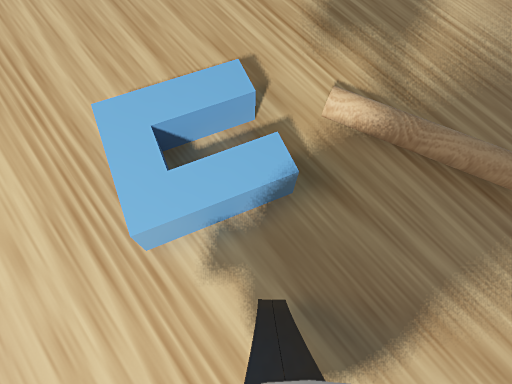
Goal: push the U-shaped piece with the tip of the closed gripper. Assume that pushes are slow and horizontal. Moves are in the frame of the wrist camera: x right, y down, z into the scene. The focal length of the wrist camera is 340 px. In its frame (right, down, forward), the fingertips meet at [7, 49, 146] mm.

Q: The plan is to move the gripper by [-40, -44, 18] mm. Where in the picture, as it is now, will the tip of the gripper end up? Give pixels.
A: [186, 201]

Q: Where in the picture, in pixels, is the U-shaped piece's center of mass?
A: [187, 152]

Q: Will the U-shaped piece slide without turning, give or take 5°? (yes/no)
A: no

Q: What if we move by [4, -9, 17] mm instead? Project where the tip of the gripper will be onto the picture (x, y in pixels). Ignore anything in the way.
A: [278, 273]

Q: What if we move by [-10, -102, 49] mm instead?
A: [249, 98]

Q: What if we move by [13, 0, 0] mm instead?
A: [301, 304]

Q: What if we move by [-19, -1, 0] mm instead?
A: [228, 303]
